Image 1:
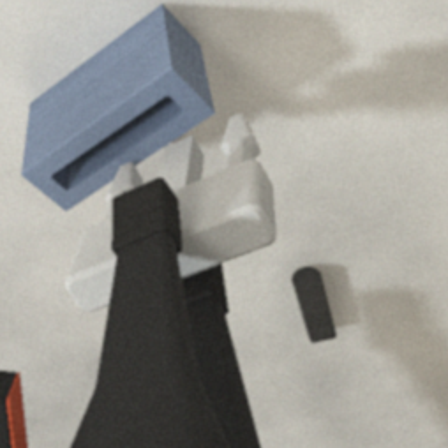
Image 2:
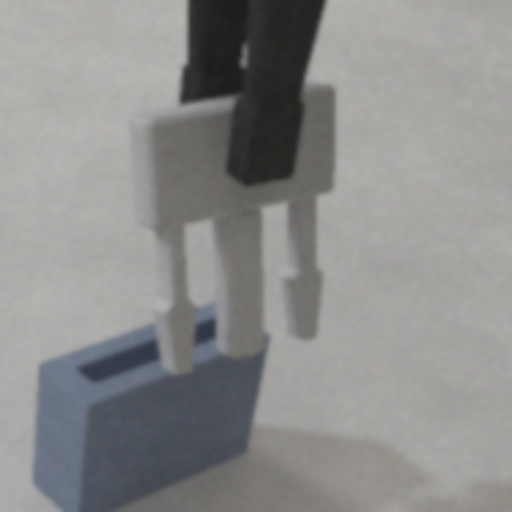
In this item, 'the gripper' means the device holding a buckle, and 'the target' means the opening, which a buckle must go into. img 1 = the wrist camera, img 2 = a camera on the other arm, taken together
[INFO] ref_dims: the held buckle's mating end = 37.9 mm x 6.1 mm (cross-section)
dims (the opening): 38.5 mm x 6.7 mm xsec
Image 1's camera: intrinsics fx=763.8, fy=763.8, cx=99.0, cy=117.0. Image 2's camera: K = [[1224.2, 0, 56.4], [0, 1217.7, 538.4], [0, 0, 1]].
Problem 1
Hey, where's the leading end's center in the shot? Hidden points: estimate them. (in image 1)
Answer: (184, 150)

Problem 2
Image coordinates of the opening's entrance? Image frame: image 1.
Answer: (115, 145)

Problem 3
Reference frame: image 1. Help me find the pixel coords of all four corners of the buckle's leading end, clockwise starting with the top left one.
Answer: (119, 167), (242, 111), (254, 133), (130, 186)

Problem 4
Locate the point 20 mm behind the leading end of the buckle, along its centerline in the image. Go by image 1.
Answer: (178, 188)

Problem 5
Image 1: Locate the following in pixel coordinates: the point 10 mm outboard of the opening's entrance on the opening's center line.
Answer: (116, 171)

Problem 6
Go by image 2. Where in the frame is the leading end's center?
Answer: (241, 352)

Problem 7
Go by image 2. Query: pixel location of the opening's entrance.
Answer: (157, 348)

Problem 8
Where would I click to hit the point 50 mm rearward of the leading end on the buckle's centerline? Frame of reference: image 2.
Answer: (233, 99)

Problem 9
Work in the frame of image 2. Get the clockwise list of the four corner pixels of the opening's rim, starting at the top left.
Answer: (73, 367), (216, 316), (237, 330), (93, 384)

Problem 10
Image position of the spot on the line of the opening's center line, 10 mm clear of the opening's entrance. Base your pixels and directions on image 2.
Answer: (163, 307)

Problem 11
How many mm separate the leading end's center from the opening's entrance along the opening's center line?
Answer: 1.5 mm

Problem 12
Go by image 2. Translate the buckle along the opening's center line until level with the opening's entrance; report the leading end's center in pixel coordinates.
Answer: (240, 358)

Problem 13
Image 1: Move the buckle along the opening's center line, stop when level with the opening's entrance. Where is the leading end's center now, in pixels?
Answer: (184, 146)

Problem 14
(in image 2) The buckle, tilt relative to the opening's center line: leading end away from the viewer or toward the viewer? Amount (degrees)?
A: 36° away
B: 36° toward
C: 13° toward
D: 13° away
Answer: C

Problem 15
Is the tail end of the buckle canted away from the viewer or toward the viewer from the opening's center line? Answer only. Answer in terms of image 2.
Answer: away

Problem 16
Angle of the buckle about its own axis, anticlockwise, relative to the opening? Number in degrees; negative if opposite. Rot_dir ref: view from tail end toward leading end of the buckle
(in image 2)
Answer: -10

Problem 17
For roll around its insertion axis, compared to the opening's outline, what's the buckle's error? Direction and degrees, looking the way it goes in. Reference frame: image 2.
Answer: Clockwise 10°

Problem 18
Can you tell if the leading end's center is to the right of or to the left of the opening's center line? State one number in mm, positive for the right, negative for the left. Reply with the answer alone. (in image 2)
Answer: +17.1

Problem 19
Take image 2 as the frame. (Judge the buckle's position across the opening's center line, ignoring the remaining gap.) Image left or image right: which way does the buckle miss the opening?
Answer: Image right

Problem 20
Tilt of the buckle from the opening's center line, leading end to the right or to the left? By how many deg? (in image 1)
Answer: right, 9°
